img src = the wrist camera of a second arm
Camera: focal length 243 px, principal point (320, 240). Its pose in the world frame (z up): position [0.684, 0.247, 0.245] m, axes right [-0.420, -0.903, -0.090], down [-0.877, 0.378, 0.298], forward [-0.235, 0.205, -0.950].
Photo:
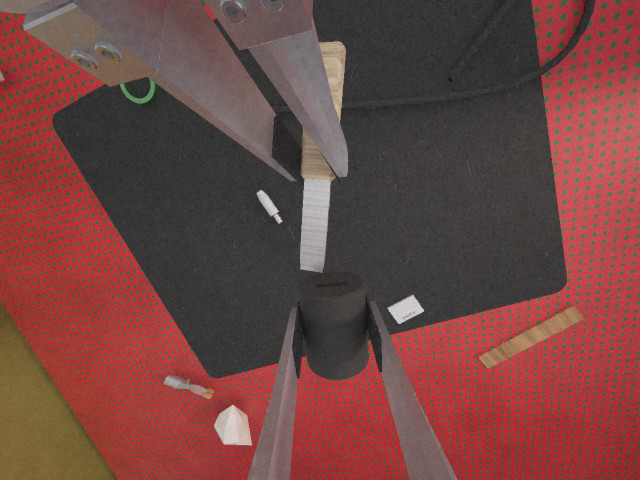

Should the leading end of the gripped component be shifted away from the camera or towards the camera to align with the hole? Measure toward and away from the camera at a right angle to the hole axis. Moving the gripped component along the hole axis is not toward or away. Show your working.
Tip at (311, 270), hole at (332, 284)
Gap along the axis ≈ 5.4 mm
Pushed straight in, it lands at (312, 278)
Its miss has a component of 8.4 px away from the camera
Scale that way ≈ 0.59 px/mm
Offset = 8.4 / 0.59 = 14.2 mm
So: towards

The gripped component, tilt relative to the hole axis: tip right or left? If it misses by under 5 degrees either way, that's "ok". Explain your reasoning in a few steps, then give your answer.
Tip at (311, 270)
50 mm back along its center line: (316, 196)
If it were straight, that would be at (303, 196)
The difference has a component of 13.0 px right
At about 1.57 px/mm, that's 13.0 / 1.57 = 8.3 mm
Its tail end leans asin(8.3 / 50) = 10° that way, so its tip points left
So: left

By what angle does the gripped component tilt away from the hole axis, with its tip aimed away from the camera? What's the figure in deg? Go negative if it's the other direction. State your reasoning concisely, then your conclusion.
If it were straight, the gripped component would be seen about 70° from end-on
It's seen about 70° from end-on
Its tail end leans 70 - 70 = 0°
So: 0

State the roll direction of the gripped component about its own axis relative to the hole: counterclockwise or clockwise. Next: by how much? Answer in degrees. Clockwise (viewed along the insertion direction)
clockwise, 14 degrees

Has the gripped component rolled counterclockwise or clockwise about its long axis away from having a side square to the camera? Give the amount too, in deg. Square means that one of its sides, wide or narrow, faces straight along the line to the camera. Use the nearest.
clockwise, 15 degrees

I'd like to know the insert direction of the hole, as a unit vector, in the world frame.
[-0.94, 0.33, 0.07]

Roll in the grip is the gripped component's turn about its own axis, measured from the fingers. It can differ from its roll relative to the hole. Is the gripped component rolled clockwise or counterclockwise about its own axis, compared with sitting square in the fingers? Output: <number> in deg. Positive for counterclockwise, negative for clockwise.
3

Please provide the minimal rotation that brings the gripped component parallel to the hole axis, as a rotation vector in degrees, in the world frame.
[0, -2, 9]

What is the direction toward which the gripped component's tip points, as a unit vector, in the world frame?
[-0.87, 0.48, 0.09]

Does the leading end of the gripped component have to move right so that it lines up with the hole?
yes

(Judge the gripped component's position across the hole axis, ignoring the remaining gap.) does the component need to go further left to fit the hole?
no

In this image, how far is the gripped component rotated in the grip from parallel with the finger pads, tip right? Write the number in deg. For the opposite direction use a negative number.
-8

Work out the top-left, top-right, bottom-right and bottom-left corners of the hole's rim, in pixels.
(316, 284), (347, 281), (348, 284), (316, 287)

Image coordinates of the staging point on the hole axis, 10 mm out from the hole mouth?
(330, 269)
